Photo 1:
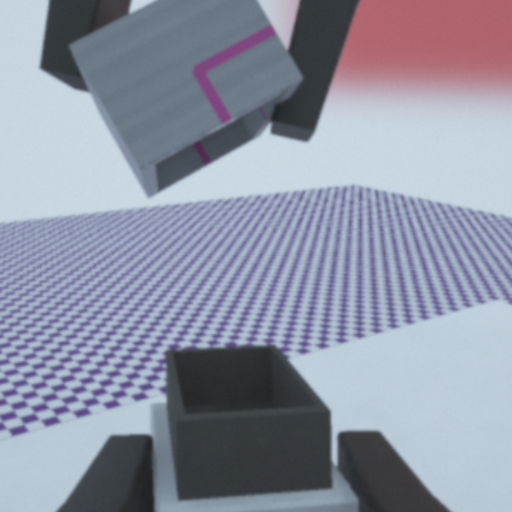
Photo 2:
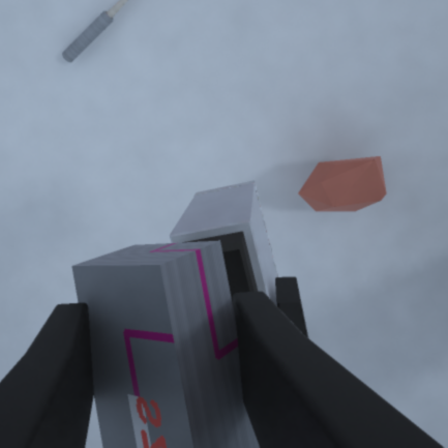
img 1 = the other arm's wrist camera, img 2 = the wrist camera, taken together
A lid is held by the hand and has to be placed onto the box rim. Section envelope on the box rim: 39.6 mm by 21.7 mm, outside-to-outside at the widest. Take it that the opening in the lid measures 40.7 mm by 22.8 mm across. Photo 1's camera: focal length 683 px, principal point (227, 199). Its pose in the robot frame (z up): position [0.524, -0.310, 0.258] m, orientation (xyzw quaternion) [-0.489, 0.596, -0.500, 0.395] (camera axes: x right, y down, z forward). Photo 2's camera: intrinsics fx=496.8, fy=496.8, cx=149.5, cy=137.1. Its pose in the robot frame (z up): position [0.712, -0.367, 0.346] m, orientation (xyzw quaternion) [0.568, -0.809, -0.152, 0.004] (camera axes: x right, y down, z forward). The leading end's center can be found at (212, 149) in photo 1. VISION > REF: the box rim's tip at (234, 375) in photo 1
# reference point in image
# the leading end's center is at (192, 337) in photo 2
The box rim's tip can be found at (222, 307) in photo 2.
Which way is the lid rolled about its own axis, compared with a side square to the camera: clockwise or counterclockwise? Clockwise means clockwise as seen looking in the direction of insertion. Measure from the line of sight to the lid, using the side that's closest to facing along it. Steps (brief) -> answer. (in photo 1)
Across its leading end, its midline runs from (144, 187) to (278, 112)
Square to the camera, that would run from (145, 188) to (279, 110)
So it's rolled about 8° counterclockwise
So: Counterclockwise
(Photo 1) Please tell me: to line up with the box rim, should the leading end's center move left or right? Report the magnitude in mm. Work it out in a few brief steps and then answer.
Leading end at (212, 149), box rim at (234, 375)
Gap along the axis ≈ 38.1 mm
Pushed straight on, it lands at (216, 360)
Its miss has a component of 18.2 px left
Scale that way ≈ 5.76 px/mm
Offset = 18.2 / 5.76 = 3.2 mm
So: 3.2 mm right
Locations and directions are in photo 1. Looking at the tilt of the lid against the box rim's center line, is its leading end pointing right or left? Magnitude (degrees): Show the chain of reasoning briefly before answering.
Leading end at (212, 149)
20 mm back along its center line: (157, 53)
If it were straight, that would be at (210, 37)
The difference has a component of 53.9 px left
At about 5.58 px/mm, that's 53.9 / 5.58 = 9.7 mm
Its tail end leans asin(9.7 / 20) = 29° that way, so its leading end points right
So: 29° right
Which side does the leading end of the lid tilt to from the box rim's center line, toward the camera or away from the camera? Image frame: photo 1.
Toward
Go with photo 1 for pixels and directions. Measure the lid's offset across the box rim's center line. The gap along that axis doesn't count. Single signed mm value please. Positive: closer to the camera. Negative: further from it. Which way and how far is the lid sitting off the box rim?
-9.6
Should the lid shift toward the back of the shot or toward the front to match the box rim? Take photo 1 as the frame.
Toward the front
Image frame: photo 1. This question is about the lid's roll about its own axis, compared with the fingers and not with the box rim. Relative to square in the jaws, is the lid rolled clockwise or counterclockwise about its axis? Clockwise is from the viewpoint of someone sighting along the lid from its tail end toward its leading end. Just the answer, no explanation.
Counterclockwise
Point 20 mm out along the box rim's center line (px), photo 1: (232, 255)
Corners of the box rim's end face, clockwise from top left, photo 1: (165, 349), (275, 344), (331, 411), (176, 420)
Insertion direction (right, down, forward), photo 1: [0.02, 1.00, 0.03]
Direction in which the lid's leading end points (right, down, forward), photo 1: [0.50, 0.87, -0.04]
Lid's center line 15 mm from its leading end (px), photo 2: (150, 363)
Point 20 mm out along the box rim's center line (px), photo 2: (216, 339)
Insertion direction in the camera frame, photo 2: [0.22, -0.10, 0.97]
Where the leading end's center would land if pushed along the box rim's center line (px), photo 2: (208, 278)
